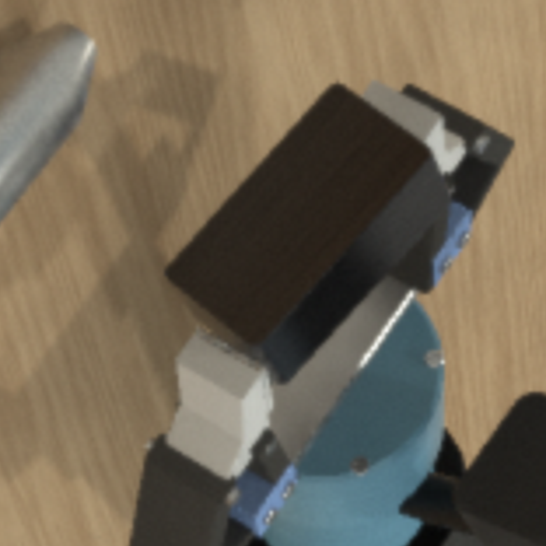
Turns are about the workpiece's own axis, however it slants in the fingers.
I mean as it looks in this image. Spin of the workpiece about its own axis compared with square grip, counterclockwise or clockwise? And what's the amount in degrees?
10° clockwise
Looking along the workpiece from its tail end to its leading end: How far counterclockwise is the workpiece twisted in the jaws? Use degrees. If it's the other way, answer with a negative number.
10
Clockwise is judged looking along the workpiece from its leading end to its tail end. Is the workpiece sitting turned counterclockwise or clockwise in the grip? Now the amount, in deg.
10° clockwise
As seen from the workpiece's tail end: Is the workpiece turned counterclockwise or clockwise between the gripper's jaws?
Counterclockwise
